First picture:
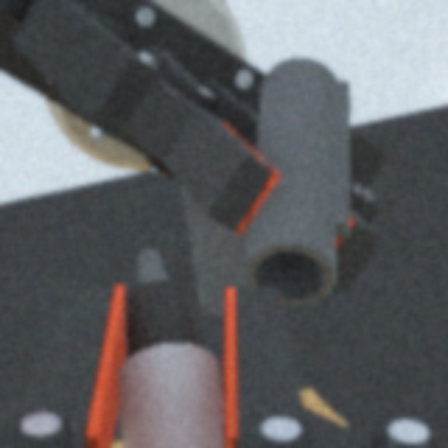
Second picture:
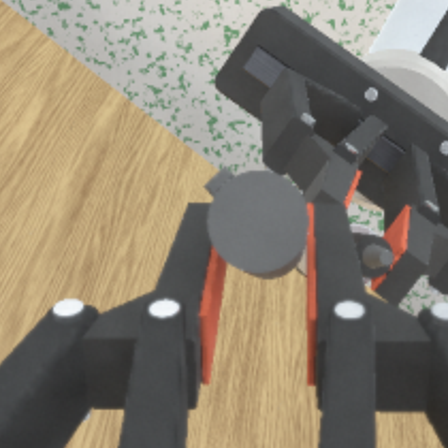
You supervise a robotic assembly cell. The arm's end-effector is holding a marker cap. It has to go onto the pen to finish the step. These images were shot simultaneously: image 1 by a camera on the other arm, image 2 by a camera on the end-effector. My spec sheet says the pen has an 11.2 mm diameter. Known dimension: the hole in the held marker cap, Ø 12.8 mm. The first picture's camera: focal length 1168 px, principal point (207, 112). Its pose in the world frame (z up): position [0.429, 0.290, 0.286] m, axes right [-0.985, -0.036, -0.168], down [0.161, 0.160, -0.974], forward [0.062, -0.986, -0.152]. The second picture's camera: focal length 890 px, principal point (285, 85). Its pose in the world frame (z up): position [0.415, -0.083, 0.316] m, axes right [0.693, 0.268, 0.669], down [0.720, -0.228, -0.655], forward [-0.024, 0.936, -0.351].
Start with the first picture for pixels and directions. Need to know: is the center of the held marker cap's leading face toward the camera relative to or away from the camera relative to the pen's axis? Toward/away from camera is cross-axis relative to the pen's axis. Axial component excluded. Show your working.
The first picture: leading end at (289, 276), pen at (148, 255)
The second picture: leading end at (268, 241), pen at (386, 257)
Let g be the gap along the axis, d the offset away from the first picture's camera, and s the offset to the right in the first picture
s ≈ 22.8 mm
In the first picture it looks -7.7 mm out along the axis: 0.79 g - 0.61 d + 0.05 s = -7.7
In the second picture it looks -1.1 mm across the axis (down is positive): 0.78 d - 0.63 s = -1.1
Solving: g = 1.9 mm, d = 17.0 mm
Answer: away
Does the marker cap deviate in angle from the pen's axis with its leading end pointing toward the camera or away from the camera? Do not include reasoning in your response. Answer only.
toward
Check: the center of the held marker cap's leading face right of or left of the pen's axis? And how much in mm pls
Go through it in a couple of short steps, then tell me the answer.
Leading end at (289, 276), pen at (148, 255)
Gap along the axis ≈ 2.2 mm
Pushed straight on, it lands at (292, 286)
Its miss has a component of 133.9 px right
Scale that way ≈ 5.88 px/mm
Offset = 133.9 / 5.88 = 22.8 mm
Answer: 22.8 mm right
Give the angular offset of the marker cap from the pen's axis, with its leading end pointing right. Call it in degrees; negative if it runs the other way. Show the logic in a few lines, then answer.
Leading end at (289, 276)
50 mm back along its center line: (300, 99)
If it were straight, that would be at (240, 83)
The difference has a component of 56.8 px right
At about 4.8 px/mm, that's 56.8 / 4.8 = 11.8 mm
Its back end leans asin(11.8 / 50) = 14° that way, so its leading end points left
Answer: -14
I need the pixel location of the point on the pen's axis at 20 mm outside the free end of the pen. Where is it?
(135, 166)
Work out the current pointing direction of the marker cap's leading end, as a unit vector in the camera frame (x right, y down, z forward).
[-0.10, 0.64, -0.77]
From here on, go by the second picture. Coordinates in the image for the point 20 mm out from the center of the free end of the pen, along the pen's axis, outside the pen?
(421, 260)
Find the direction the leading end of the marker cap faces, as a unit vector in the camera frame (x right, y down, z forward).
[0.01, 0.23, 0.97]
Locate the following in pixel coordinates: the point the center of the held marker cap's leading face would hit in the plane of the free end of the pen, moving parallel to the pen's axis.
(266, 241)
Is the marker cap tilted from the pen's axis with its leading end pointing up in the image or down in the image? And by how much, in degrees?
3 degrees down
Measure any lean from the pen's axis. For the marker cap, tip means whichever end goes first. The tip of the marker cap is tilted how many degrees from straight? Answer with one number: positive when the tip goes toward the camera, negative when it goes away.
-15°
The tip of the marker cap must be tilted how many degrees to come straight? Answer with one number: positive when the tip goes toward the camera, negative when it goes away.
+15°
